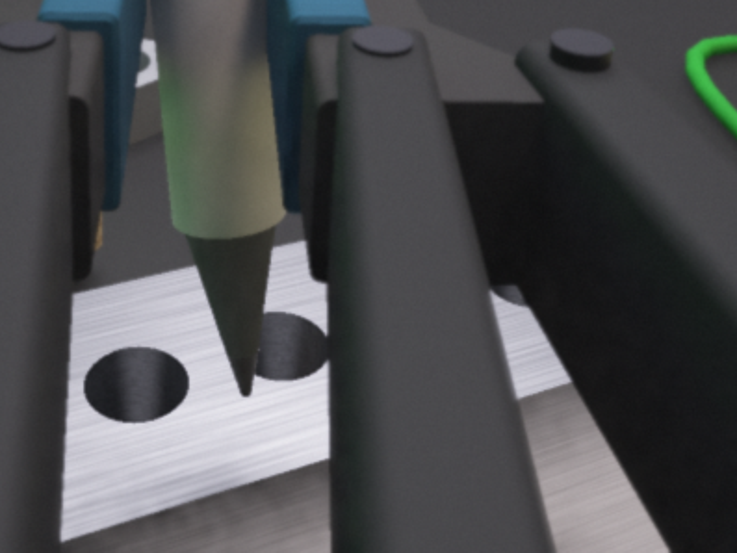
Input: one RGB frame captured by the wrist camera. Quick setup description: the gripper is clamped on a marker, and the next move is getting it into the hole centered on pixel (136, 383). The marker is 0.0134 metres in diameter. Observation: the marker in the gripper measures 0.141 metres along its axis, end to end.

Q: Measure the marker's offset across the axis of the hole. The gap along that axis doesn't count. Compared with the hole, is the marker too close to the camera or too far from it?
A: Too close

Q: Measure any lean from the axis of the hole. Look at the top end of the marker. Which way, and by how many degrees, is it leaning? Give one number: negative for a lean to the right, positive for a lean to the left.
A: +6°

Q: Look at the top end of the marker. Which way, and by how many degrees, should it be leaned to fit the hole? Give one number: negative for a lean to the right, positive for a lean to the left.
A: -6°

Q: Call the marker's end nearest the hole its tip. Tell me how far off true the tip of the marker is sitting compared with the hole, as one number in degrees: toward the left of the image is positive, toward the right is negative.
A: -6°

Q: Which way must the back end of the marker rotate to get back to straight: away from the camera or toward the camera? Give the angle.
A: Toward the camera, 12°

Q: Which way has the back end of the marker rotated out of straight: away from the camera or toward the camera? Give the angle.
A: Away from the camera, 12°

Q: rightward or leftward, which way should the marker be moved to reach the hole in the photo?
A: leftward

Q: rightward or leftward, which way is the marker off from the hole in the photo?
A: rightward
